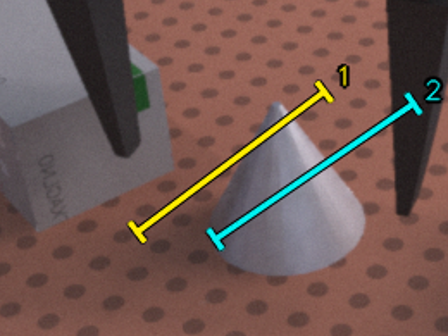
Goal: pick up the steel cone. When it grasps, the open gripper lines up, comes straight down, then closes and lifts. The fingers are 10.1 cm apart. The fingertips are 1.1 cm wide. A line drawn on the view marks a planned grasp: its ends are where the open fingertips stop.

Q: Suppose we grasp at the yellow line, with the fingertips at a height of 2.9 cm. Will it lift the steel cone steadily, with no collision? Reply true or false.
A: false
